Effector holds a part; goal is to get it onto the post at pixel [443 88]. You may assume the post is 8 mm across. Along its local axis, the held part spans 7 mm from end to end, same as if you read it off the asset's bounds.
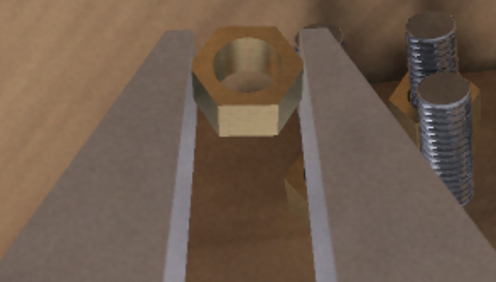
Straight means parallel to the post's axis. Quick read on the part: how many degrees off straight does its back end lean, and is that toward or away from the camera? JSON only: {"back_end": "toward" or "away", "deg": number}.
{"back_end": "toward", "deg": 13.2}
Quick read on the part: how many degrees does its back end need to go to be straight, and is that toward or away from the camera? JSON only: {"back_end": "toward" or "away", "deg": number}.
{"back_end": "away", "deg": 13.2}
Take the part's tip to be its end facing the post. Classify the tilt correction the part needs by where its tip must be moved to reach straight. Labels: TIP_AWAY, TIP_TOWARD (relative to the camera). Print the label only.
TIP_TOWARD
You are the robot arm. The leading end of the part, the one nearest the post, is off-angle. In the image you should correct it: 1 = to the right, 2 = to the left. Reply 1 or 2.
1
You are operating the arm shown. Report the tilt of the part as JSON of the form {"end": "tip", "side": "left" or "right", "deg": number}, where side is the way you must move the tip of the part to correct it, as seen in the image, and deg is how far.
{"end": "tip", "side": "right", "deg": 7.6}
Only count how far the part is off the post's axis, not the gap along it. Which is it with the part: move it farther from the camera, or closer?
Move it farther from the camera, 8.7 mm.
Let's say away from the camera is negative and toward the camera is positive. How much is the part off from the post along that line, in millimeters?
+8.7 mm
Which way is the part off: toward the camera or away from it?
Toward the camera, 8.7 mm.
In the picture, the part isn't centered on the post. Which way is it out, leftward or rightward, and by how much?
Leftward, 26.6 mm
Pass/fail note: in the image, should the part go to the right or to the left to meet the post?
To the right
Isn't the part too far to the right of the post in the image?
No
